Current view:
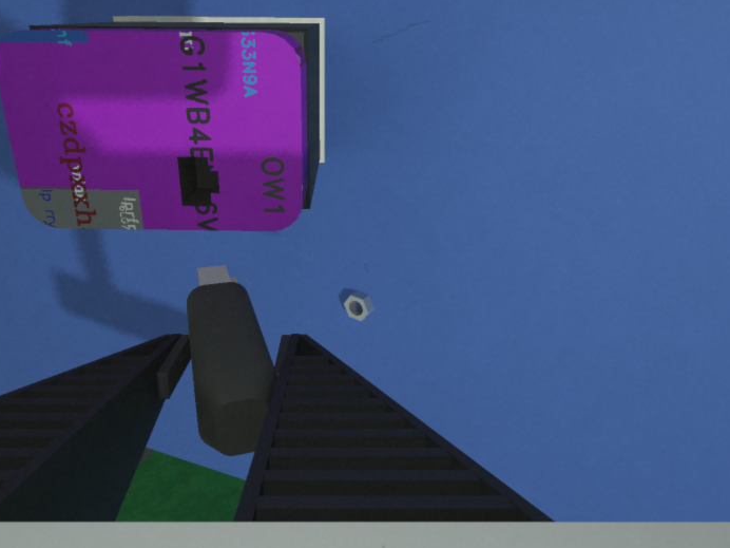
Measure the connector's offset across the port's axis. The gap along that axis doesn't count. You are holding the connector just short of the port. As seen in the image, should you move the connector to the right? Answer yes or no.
No

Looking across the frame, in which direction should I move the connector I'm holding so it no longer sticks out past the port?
To the left.

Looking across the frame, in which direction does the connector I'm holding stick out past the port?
To the right.

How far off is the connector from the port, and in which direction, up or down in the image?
24 mm down

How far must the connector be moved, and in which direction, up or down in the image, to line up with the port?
24 mm up

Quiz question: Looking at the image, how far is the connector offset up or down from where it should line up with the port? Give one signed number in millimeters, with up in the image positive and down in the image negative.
-24 mm

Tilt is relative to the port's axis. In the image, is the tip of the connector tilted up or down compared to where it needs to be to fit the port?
down

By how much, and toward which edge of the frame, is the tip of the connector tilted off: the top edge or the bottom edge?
4° toward the bottom edge

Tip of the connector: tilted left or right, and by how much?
Left by 17°
